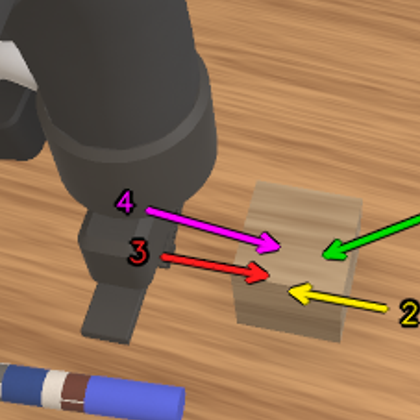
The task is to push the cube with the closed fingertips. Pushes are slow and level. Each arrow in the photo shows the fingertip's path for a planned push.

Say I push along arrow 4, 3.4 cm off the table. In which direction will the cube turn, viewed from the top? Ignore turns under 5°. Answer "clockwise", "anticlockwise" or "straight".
straight
